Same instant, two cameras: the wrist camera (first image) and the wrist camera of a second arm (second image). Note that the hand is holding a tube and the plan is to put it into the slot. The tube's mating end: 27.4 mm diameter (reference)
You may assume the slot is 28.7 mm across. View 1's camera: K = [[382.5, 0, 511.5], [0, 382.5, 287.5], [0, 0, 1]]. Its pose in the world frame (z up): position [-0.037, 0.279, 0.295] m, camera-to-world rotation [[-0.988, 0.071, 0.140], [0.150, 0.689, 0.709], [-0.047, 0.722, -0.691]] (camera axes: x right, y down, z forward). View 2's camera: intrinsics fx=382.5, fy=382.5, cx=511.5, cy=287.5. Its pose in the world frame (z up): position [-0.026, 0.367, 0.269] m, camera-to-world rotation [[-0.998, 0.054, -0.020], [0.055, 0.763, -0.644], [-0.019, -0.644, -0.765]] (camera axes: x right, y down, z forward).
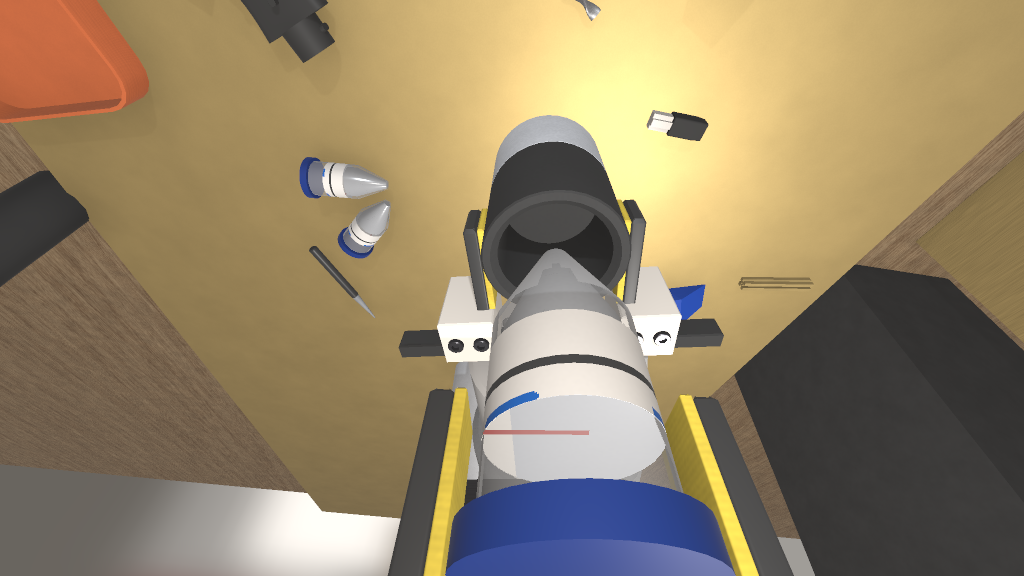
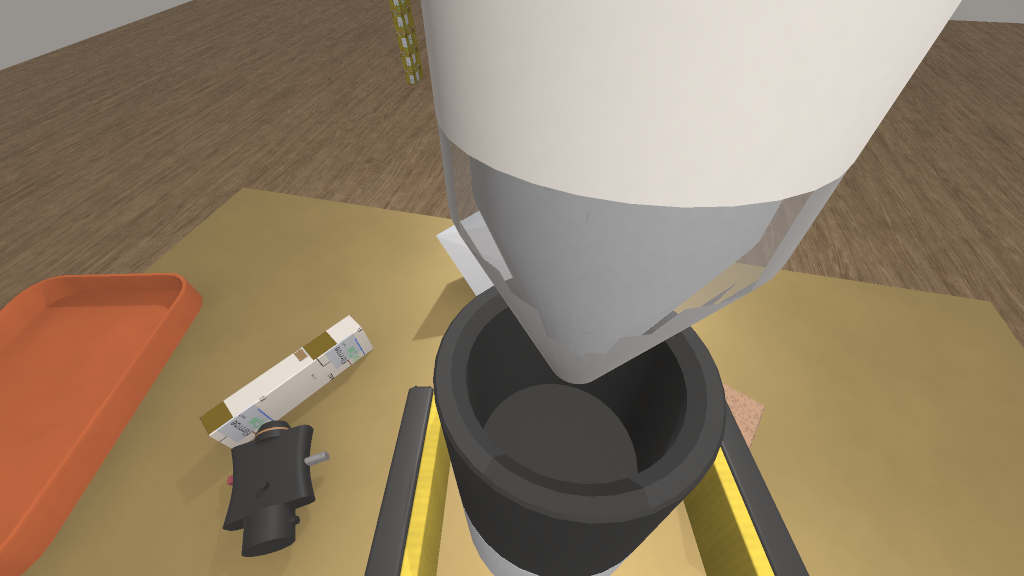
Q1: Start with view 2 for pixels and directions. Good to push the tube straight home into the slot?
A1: Yes. It's lined up and straight, so guide it straight in.
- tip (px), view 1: [555, 260]
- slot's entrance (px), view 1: [555, 259]
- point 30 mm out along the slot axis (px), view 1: [563, 355]
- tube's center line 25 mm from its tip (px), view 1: [562, 335]
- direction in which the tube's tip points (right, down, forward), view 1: [0.03, -0.65, 0.76]
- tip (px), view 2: [575, 361]
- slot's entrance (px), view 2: [575, 361]
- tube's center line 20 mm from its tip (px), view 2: [601, 235]
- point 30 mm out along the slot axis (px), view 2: [623, 129]
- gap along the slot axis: 0.1 mm
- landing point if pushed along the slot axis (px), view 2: [575, 361]
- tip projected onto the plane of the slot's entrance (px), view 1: [555, 259]
